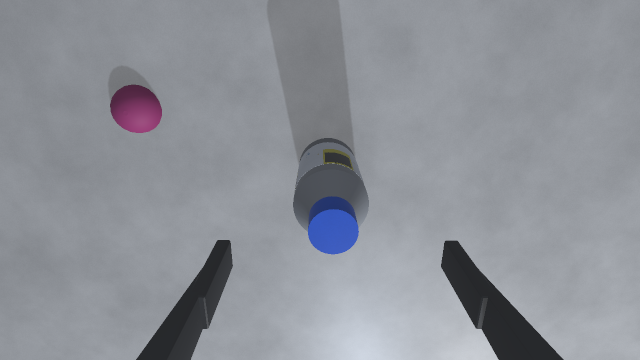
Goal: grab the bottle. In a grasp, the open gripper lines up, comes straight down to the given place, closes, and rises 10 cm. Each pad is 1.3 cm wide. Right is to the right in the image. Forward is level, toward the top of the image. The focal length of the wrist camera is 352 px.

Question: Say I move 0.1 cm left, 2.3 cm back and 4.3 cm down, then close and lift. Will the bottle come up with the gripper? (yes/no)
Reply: no
